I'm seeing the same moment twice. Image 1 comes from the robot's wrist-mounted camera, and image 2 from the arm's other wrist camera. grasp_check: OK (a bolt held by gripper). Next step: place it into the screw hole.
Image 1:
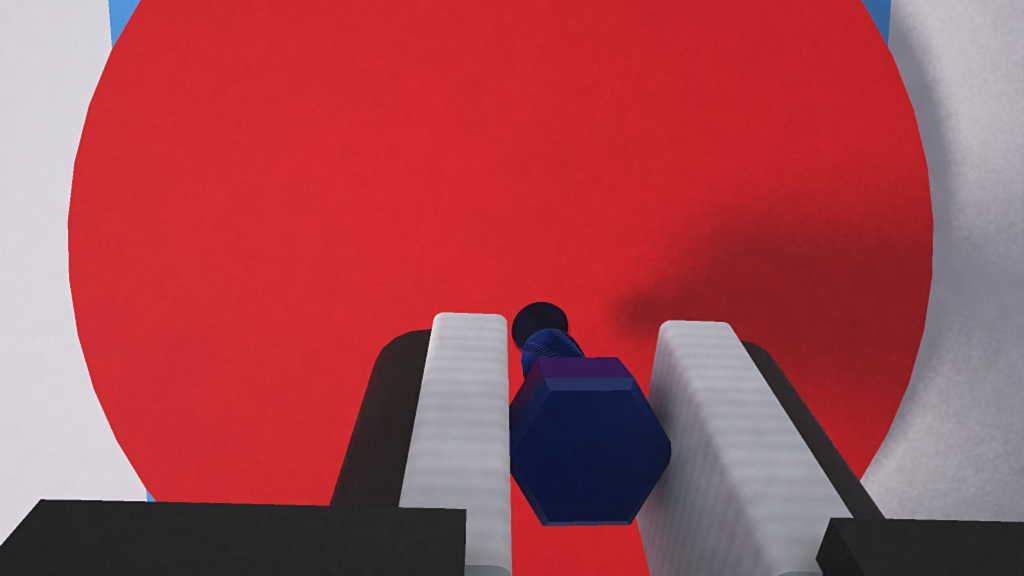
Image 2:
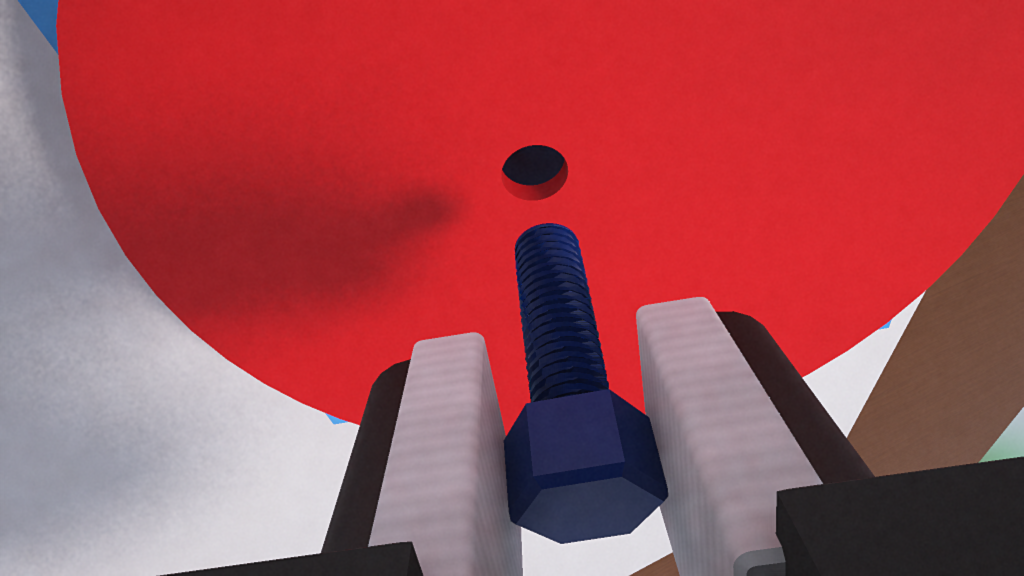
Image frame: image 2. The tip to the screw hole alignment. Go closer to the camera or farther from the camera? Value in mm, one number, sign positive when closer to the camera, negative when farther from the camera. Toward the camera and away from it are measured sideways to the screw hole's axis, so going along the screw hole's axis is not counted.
-0.4

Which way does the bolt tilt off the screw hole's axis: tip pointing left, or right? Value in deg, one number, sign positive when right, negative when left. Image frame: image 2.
0.1
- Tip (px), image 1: [550, 356]
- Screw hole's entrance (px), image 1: [541, 331]
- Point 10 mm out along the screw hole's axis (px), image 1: [546, 345]
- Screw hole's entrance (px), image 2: [534, 173]
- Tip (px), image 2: [546, 246]
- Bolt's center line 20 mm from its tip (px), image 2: [568, 382]
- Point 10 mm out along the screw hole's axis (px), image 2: [542, 220]
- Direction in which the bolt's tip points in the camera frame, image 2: [-0.07, -0.71, 0.70]
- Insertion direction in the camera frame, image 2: [-0.07, -0.71, 0.70]
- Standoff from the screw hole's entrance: 15.4 mm
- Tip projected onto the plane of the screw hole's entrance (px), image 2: [534, 171]
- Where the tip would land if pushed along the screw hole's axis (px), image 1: [541, 333]

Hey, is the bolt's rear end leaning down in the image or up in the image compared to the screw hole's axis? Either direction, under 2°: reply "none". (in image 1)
none
